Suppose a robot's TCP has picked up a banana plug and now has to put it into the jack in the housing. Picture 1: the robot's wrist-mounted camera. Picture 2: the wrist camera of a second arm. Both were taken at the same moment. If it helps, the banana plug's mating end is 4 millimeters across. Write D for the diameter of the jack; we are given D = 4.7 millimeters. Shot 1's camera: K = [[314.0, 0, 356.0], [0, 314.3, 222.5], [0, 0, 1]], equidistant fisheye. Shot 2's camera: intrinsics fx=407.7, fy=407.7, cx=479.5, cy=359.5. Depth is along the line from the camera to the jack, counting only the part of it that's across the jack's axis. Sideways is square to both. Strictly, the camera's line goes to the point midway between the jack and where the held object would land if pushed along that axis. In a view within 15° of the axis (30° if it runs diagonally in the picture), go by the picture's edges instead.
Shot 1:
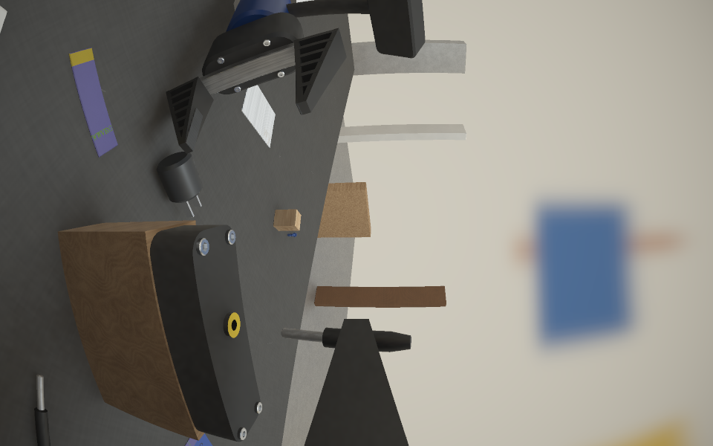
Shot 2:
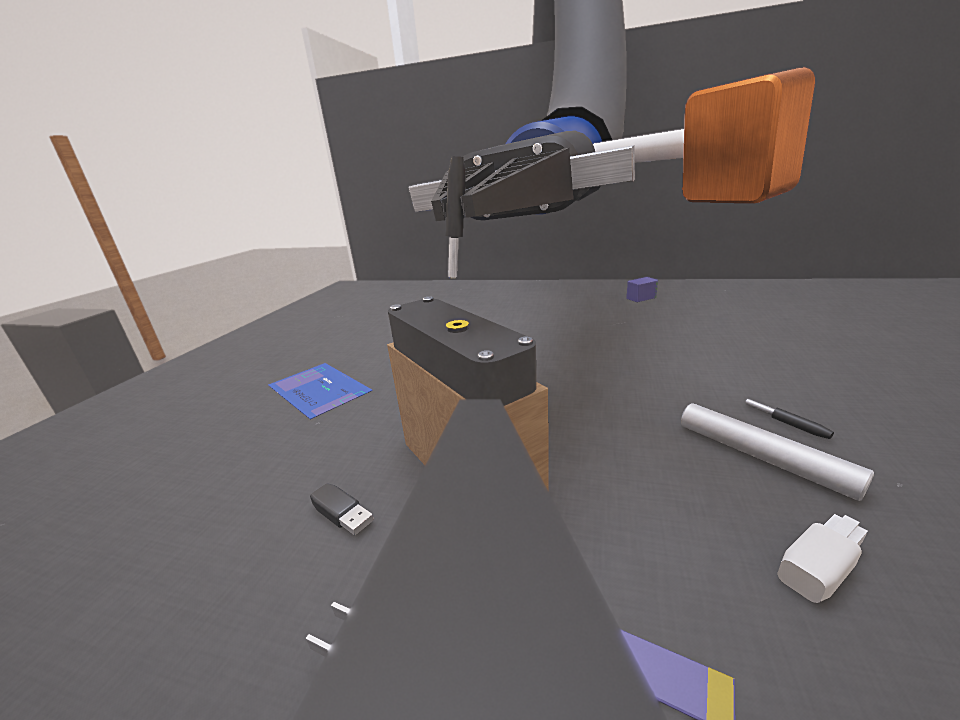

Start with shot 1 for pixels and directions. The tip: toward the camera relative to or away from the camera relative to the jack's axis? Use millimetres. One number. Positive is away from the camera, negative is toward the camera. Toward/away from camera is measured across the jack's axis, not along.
0.0
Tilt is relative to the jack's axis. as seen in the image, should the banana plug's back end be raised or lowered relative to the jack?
it should be raised.
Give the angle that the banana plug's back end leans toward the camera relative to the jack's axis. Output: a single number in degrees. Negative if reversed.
8
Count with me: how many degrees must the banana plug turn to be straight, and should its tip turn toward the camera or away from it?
8 degrees, toward the camera.
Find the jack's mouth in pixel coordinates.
(234, 325)
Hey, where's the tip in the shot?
(282, 332)
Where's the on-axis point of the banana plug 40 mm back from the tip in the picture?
(385, 341)
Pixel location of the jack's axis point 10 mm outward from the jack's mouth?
(255, 327)
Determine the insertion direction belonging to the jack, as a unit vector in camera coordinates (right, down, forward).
[-0.99, 0.02, 0.13]
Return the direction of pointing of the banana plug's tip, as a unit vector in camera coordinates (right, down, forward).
[-0.96, 0.04, 0.27]
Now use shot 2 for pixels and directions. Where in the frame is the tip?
(452, 277)
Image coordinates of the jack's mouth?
(457, 324)
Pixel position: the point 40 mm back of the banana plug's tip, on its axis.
(456, 180)
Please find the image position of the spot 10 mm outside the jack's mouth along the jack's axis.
(455, 303)
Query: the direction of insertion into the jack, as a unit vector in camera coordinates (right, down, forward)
[0.07, 0.90, 0.43]
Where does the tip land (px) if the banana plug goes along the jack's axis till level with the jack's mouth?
(457, 323)
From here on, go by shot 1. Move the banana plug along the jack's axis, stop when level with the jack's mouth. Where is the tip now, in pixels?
(233, 327)
